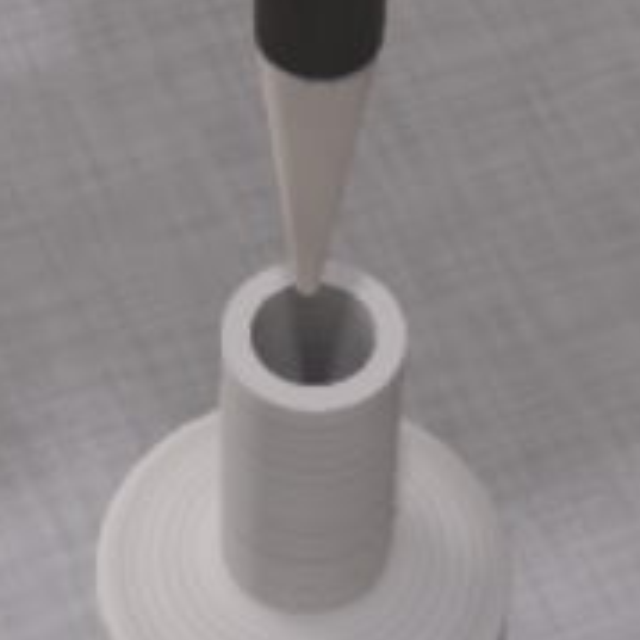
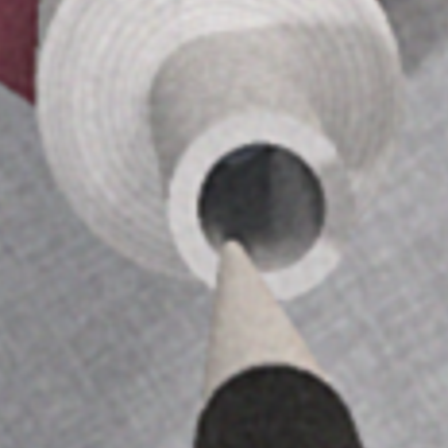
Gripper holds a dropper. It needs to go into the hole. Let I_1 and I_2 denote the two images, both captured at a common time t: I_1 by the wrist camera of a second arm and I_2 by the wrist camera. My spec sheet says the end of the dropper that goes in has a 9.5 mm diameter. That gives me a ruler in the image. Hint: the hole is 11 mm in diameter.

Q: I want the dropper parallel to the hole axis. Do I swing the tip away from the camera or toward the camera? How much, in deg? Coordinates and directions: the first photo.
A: toward, 1.3 degrees
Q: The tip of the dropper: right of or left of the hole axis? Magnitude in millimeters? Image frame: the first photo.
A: left, 1 mm
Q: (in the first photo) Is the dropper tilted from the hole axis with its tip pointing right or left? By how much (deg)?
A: left, 0.2 degrees
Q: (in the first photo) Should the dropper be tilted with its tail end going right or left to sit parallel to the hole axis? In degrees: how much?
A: left, 0.2 degrees
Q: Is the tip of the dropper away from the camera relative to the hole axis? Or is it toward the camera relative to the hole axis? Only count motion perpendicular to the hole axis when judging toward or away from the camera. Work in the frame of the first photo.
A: toward
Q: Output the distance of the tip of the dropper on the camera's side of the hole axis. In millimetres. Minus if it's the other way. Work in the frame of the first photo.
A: 4
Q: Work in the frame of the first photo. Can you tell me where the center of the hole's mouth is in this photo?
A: (313, 334)
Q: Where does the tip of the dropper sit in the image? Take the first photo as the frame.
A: (307, 285)
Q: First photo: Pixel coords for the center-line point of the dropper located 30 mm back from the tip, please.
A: (317, 59)
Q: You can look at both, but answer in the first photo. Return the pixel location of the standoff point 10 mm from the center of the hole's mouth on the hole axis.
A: (316, 264)
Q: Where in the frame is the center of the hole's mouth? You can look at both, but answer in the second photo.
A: (261, 207)
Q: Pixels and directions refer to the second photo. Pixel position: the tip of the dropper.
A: (231, 254)
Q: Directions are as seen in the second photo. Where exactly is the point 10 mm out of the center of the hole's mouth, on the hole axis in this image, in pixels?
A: (276, 246)
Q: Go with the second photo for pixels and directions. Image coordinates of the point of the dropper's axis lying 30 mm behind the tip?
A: (270, 420)
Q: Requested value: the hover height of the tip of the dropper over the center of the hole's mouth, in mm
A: 12 mm
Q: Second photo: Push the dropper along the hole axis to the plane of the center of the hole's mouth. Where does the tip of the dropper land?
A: (217, 206)
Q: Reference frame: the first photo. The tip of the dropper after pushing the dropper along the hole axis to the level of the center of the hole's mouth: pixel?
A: (304, 368)
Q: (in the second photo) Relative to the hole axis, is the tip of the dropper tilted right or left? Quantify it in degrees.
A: right, 1.3 degrees
